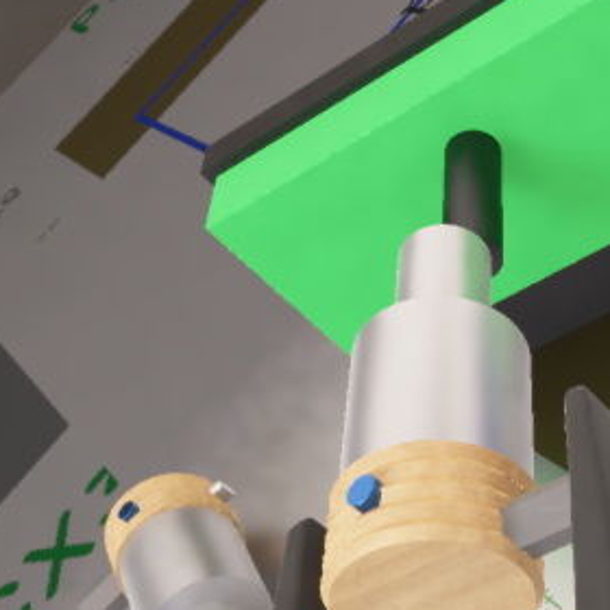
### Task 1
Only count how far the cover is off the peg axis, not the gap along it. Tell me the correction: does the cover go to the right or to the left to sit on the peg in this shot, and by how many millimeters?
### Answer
To the right, 3.7 millimeters
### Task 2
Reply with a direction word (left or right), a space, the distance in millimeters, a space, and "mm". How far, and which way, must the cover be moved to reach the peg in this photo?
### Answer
right 3.7 mm
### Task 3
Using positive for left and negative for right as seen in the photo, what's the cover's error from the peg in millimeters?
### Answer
+3.7 mm
